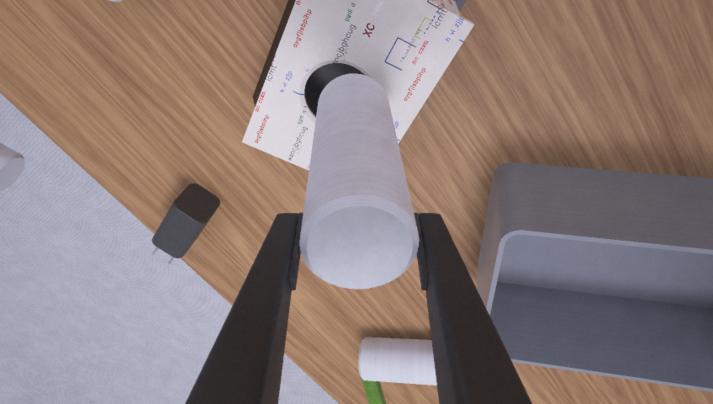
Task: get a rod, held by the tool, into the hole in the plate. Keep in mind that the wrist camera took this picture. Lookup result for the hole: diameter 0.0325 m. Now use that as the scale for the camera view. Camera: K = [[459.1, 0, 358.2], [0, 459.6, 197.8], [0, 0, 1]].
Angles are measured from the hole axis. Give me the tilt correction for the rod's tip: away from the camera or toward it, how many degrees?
Toward the camera, 6°
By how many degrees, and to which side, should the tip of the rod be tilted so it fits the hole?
4° to the right
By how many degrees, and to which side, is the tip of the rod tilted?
4° to the left
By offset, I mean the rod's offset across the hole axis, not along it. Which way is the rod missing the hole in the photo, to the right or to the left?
It's missing it to the right.
